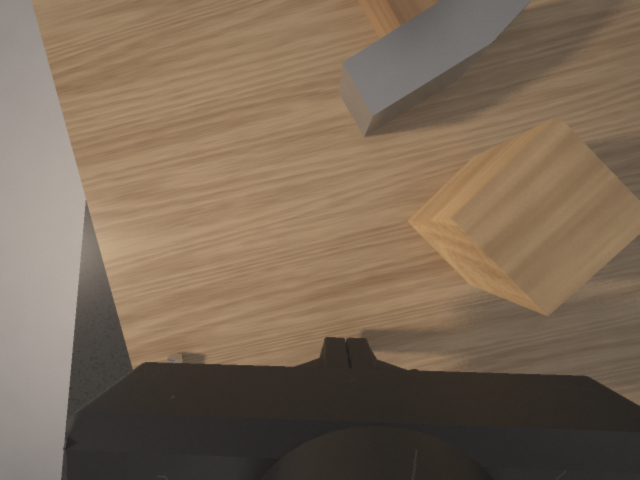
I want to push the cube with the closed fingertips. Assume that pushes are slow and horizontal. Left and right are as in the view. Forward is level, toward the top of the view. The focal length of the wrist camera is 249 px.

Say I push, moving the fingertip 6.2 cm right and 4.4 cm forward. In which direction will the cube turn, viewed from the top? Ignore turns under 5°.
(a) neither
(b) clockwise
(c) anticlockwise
c

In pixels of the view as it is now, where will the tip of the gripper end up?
[476, 262]

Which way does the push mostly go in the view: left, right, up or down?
right

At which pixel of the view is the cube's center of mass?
[503, 220]

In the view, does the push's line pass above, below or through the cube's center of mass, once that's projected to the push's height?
Below it

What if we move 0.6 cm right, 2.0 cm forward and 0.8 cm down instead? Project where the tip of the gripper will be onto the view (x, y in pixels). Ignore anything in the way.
[355, 304]
